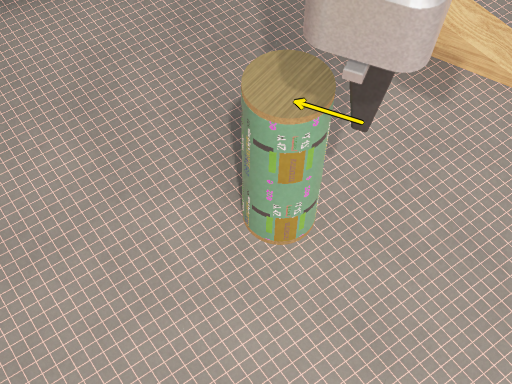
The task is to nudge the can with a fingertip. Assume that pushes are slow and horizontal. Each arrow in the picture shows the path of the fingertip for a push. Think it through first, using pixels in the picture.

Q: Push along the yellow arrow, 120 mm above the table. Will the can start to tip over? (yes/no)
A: Center of mass: (283, 156)
Path: (362, 122) to (295, 101)
The push is 120 mm up, and the edge of the base is 26 mm past the center of mass.
Tipping takes table friction over about 0.2, and most tables have more.
Answer: yes
